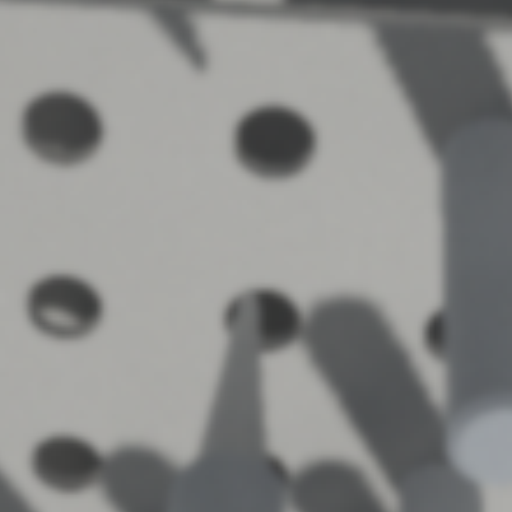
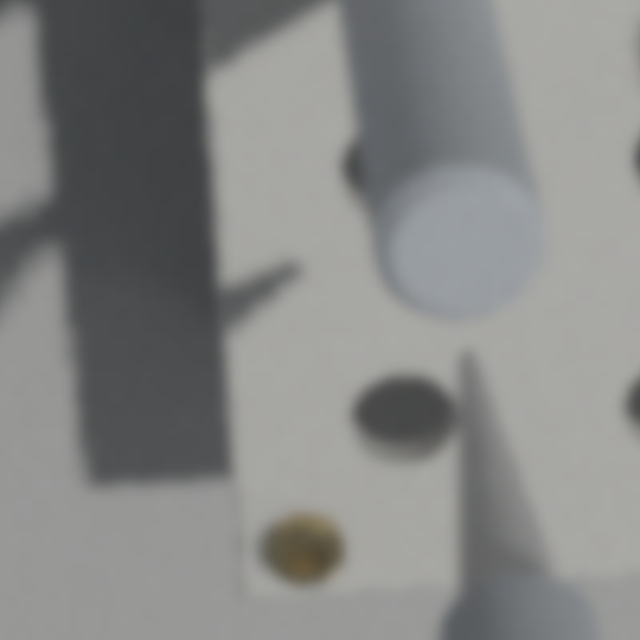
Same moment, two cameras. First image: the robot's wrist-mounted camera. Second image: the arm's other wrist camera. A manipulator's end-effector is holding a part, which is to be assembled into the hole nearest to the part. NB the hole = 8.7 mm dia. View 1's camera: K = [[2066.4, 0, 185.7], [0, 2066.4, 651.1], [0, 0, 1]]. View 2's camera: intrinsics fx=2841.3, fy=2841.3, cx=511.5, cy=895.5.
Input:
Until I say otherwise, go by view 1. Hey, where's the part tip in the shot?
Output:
(249, 294)
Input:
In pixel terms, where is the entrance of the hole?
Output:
(274, 143)
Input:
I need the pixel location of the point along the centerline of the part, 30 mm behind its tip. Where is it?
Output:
(229, 491)
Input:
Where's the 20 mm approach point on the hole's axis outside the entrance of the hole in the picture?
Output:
(264, 248)
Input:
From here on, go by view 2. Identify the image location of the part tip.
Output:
(467, 358)
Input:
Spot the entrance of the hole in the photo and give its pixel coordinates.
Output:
(398, 171)
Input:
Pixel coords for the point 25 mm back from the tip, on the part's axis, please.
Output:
(507, 578)
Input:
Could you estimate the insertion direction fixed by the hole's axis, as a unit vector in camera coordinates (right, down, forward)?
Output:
[-0.11, -0.69, 0.72]
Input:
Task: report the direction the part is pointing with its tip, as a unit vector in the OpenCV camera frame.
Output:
[-0.11, -0.69, 0.72]
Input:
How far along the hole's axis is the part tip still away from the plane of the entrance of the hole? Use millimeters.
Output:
23.8 mm
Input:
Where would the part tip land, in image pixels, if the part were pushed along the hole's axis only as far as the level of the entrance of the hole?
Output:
(436, 183)
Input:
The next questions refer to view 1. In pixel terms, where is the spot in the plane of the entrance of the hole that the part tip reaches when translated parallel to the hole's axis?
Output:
(261, 166)
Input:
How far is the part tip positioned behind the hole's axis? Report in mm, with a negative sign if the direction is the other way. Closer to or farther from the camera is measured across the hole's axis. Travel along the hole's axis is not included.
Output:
2.9
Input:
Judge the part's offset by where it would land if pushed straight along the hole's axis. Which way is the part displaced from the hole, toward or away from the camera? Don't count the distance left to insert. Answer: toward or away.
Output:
away
